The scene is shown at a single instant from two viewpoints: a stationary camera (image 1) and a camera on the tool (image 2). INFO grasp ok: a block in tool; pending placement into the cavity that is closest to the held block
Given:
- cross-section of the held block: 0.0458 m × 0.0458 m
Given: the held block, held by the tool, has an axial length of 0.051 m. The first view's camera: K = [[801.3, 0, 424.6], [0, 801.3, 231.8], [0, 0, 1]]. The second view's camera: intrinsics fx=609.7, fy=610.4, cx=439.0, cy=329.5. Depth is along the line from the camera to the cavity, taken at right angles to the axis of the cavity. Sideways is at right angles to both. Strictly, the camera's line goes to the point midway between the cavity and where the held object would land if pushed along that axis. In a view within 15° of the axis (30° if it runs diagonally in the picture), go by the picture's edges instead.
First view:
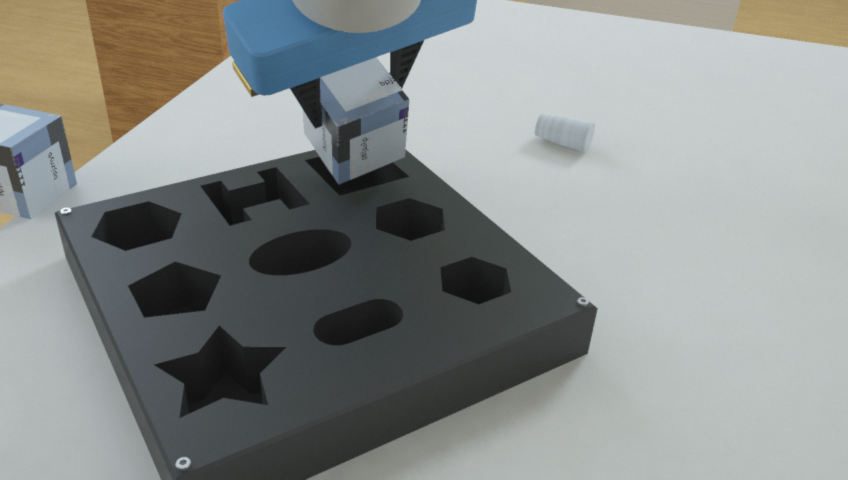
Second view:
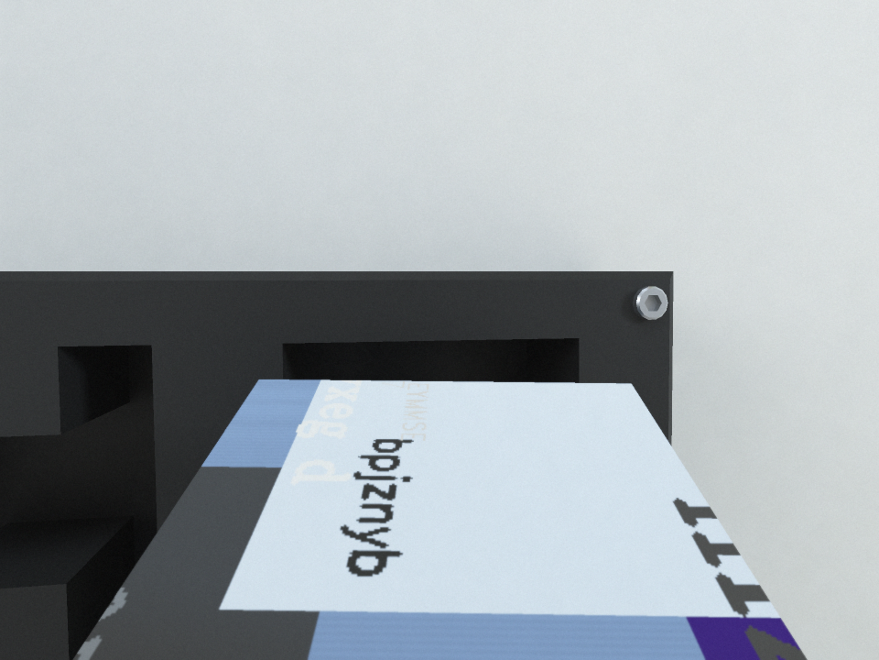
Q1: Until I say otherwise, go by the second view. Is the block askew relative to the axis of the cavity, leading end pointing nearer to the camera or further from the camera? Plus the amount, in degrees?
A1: 13 degrees nearer
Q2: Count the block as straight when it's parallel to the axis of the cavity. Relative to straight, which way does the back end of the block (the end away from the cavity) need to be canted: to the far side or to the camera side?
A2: Camera side
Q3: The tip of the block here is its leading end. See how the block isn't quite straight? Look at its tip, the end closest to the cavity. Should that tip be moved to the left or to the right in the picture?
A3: Left
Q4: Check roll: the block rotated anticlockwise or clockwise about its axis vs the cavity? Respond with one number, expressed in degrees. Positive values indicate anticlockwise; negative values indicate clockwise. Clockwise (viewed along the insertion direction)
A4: 1
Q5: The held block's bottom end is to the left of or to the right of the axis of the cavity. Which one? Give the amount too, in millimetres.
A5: 2.0 mm left
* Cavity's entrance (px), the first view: (356, 168)
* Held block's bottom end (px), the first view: (354, 145)
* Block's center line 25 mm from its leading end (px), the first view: (354, 117)
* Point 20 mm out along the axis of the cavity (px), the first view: (356, 140)
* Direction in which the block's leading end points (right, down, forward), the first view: [-0.07, 0.57, 0.82]
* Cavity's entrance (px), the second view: (437, 488)
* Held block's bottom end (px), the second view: (443, 531)
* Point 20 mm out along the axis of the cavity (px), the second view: (460, 534)
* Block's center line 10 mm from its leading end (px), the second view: (442, 586)
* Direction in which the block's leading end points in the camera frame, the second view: [0.01, -0.36, 0.93]
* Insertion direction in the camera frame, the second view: [-0.16, -0.04, 0.99]
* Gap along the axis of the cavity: 17.1 mm
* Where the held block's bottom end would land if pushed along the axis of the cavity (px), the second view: (426, 493)
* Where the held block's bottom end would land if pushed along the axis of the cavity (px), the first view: (354, 169)
